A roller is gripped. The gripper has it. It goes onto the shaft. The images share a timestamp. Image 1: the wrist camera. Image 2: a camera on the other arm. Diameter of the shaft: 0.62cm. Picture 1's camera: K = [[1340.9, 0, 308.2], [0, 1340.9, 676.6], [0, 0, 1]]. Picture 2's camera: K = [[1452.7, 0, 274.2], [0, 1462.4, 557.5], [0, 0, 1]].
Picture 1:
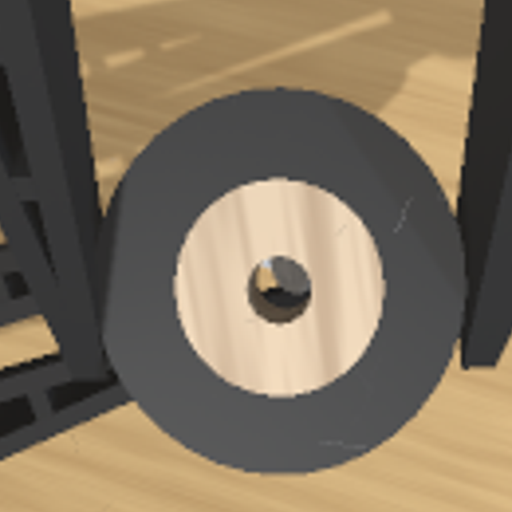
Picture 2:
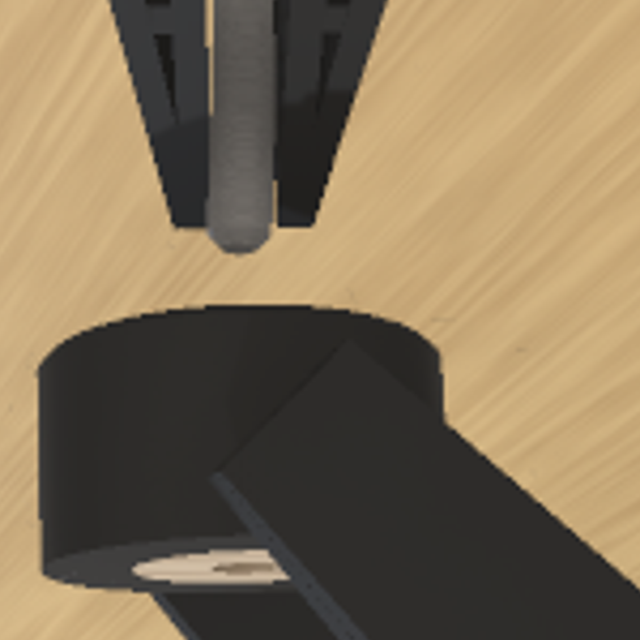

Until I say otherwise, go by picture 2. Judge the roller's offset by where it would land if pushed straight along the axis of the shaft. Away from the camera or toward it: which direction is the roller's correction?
Away from the camera.

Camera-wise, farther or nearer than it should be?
Nearer

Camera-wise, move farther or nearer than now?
Farther

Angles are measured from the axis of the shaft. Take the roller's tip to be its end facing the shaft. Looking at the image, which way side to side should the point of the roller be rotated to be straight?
Right

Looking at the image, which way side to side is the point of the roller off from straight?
Left

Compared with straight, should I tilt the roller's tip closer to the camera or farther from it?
Closer to the camera.

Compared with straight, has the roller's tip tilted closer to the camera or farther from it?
Farther from the camera.
